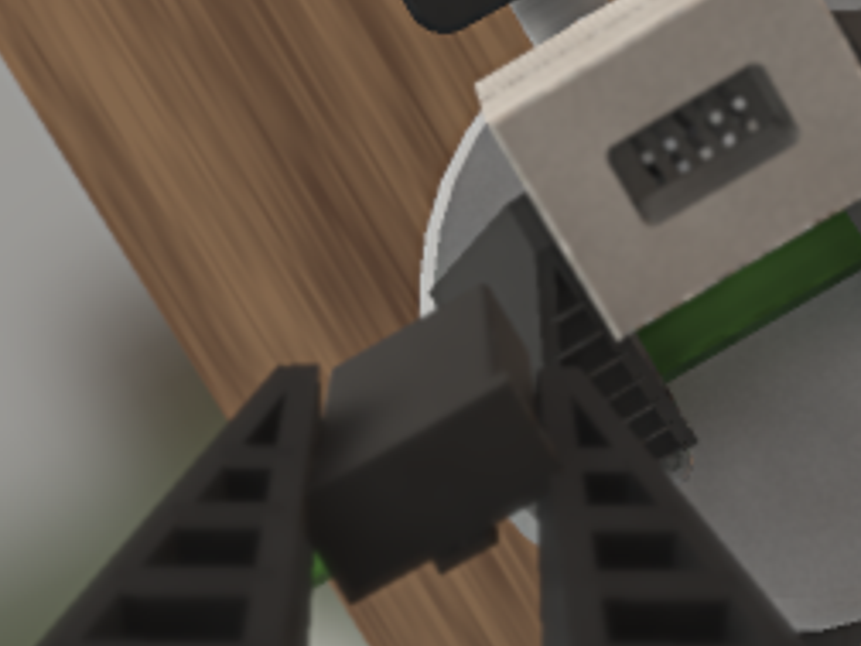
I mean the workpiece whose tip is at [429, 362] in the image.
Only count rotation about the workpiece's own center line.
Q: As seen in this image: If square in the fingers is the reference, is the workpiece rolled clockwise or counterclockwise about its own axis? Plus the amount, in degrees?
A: Counterclockwise, 31°
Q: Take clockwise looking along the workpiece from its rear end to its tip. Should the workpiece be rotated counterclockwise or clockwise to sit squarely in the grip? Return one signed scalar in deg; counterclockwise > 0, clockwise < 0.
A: -31
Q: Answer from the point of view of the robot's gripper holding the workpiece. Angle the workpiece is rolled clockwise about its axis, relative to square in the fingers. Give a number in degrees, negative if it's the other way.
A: -31
